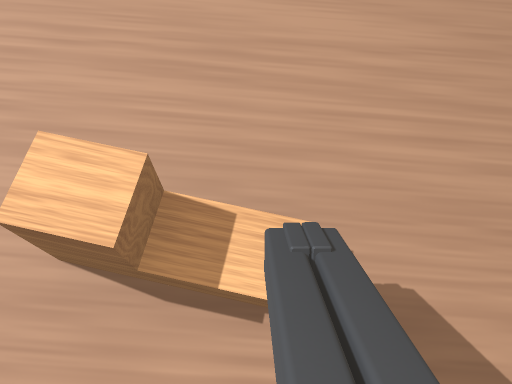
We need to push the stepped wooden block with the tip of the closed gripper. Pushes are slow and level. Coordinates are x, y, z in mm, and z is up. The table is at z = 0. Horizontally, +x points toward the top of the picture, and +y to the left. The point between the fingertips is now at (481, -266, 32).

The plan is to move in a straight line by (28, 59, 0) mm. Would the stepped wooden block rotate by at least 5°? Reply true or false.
true

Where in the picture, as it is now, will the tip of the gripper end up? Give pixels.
(126, 170)

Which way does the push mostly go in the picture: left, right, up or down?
left

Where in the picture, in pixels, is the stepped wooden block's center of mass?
(150, 228)

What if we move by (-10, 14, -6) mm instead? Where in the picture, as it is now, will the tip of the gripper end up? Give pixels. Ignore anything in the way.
(254, 283)
